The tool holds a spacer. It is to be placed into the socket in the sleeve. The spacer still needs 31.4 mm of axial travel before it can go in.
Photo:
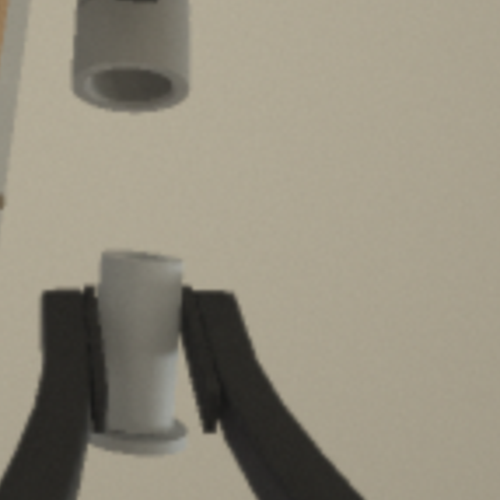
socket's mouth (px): (129, 88)
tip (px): (142, 256)
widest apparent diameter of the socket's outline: 84 px
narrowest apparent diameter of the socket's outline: 36 px
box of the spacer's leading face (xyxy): [101, 250, 183, 263]
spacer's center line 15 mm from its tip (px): (135, 347)
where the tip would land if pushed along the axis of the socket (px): (146, 90)
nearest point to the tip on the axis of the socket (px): (124, 255)
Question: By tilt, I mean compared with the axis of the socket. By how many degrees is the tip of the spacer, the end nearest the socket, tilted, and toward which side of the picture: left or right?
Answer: 3° to the right
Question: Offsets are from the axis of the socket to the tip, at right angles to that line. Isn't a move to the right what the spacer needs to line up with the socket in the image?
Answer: No
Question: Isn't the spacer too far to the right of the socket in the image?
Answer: Yes
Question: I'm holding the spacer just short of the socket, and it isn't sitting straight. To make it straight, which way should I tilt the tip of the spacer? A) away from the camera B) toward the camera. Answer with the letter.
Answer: A
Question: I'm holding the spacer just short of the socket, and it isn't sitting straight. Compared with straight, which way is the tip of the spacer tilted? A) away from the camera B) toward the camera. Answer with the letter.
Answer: B
